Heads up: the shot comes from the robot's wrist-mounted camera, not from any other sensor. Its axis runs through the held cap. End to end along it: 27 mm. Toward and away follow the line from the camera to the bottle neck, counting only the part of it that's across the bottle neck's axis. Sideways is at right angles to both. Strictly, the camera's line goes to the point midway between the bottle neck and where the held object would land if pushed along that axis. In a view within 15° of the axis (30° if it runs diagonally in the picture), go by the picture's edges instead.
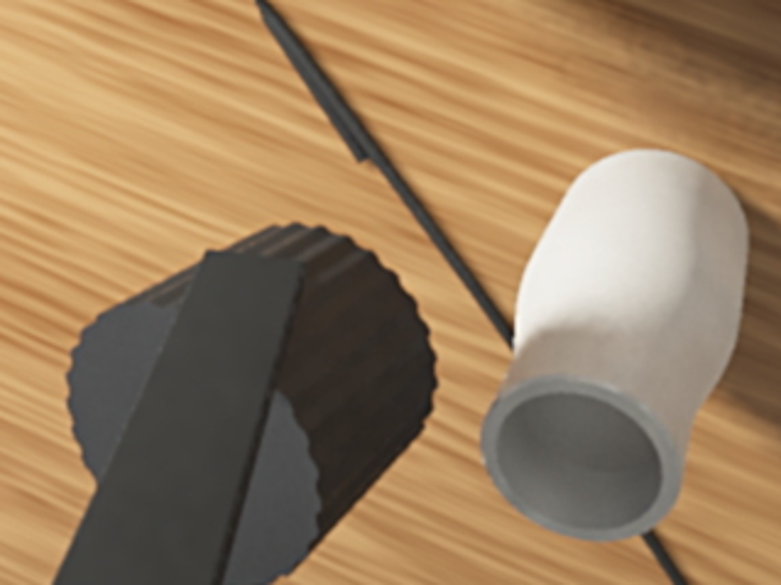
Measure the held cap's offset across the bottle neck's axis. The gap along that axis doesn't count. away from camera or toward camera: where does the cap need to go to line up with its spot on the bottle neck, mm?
away from camera, 5.3 mm
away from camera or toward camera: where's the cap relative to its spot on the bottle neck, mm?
toward camera, 5.3 mm
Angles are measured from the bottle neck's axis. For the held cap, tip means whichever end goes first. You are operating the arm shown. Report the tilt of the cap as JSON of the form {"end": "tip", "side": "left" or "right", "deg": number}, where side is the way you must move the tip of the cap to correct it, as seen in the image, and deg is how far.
{"end": "tip", "side": "left", "deg": 9}
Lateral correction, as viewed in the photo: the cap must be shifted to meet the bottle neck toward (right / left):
Right
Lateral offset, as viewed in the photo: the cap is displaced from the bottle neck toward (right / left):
Left
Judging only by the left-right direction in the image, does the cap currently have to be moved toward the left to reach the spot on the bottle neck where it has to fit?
No
